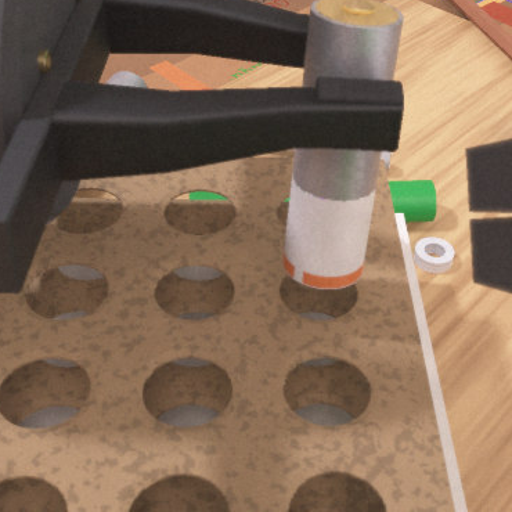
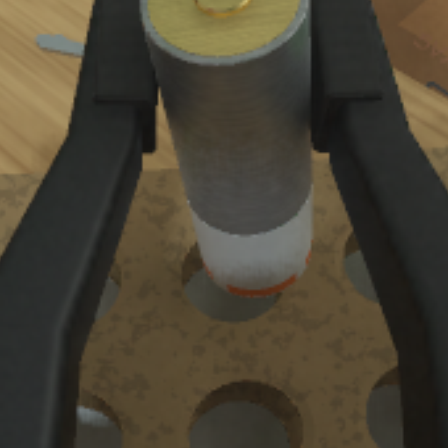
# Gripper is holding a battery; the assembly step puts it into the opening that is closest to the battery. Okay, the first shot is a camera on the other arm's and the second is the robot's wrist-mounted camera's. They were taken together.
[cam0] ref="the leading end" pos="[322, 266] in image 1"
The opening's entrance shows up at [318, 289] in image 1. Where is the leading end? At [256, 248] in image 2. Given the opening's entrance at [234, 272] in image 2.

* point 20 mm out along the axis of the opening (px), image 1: [324, 233]
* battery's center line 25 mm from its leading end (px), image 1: [333, 184]
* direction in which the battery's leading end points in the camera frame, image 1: [-0.11, 0.87, 0.49]
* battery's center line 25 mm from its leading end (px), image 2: [248, 183]
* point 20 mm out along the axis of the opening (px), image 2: [241, 231]
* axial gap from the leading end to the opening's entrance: 12 mm
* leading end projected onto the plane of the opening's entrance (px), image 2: [251, 271]
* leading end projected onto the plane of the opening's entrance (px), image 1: [319, 298]
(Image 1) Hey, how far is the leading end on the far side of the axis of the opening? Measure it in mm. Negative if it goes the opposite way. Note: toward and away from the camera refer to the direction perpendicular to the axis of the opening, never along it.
-3
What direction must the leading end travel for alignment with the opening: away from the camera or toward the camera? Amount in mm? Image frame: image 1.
away, 3 mm
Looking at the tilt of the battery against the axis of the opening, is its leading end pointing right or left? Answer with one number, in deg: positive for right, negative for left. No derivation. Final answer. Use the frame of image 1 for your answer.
-1.8
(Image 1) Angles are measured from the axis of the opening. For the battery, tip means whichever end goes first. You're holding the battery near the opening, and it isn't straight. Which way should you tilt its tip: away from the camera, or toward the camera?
away
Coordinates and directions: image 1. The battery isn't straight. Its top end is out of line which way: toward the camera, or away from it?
away
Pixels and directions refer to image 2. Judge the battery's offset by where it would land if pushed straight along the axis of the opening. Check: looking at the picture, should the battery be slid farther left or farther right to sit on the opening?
Farther left
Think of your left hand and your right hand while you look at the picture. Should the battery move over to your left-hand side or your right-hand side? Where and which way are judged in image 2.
It should move over to the left-hand side.
